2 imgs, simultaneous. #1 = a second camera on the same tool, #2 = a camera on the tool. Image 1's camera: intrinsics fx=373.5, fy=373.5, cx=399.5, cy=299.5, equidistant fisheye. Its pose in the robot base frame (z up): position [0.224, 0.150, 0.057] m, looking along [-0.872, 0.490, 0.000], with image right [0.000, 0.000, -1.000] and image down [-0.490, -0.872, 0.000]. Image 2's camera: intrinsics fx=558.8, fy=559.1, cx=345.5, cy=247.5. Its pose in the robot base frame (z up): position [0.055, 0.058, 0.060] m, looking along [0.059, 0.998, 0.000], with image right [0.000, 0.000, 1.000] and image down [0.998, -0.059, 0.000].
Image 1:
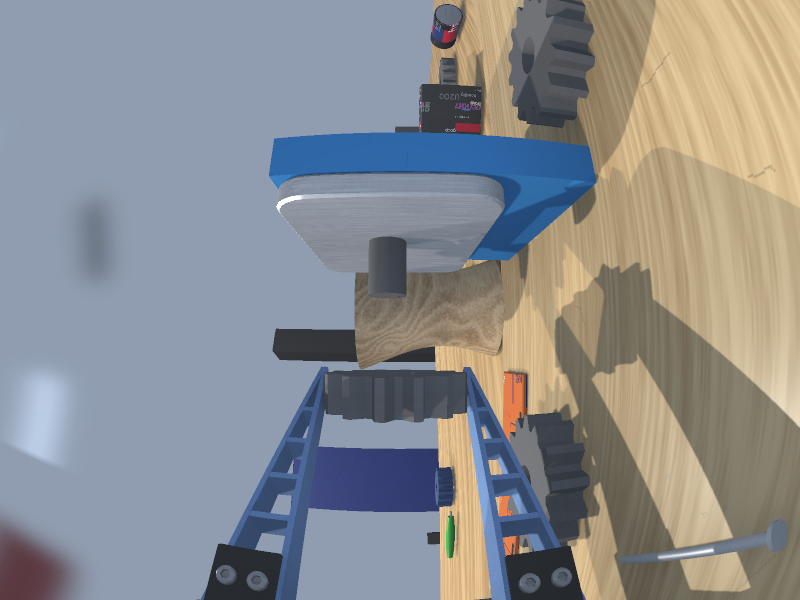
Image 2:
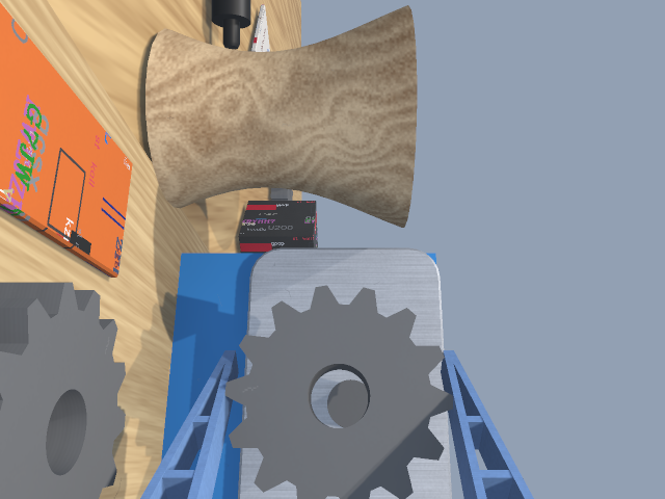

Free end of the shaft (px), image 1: (387, 295)
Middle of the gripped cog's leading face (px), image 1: (395, 372)
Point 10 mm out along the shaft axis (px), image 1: (387, 323)
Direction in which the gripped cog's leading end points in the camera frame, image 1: [0.00, -0.99, 0.14]
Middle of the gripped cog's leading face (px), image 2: (339, 398)
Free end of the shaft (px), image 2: (350, 403)
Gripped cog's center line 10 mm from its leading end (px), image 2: (339, 396)
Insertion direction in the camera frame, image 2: [0.00, 0.31, 0.95]
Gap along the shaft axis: 27 mm
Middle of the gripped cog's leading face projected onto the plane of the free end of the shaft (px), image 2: (340, 403)
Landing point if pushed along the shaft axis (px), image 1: (395, 295)
